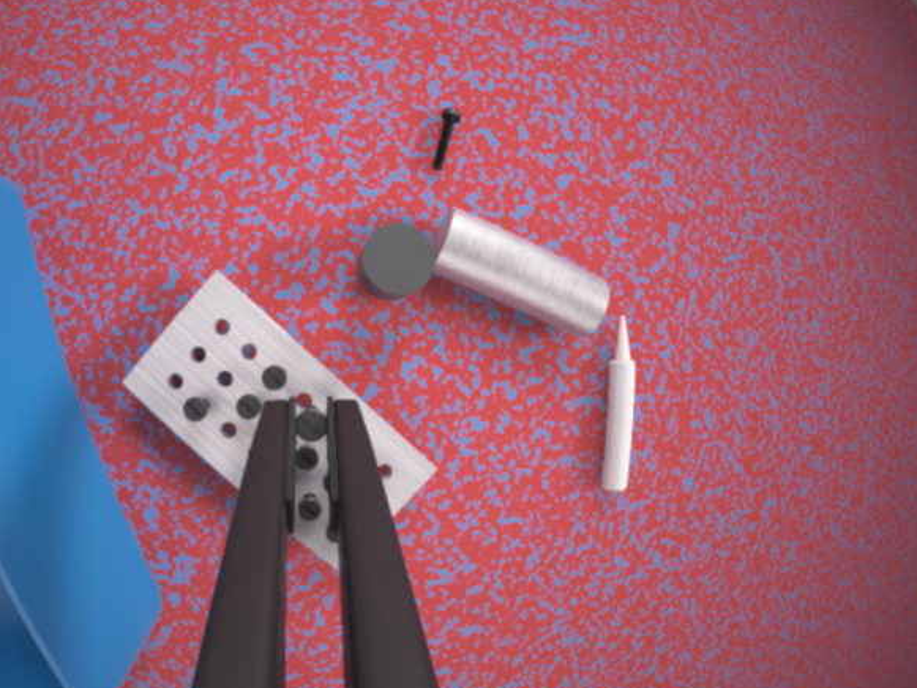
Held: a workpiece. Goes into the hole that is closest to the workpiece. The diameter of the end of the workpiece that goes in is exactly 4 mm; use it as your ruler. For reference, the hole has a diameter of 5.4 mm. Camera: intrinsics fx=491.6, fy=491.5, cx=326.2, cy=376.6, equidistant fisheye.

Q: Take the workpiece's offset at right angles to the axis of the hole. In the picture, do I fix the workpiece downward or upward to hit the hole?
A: Fix it upward in the picture.

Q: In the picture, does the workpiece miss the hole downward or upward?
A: It misses downward in the picture.

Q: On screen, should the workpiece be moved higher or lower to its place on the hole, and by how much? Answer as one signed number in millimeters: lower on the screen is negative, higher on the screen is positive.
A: +0.9 mm

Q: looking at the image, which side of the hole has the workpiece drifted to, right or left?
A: right

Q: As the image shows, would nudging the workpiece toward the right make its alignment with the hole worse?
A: Yes
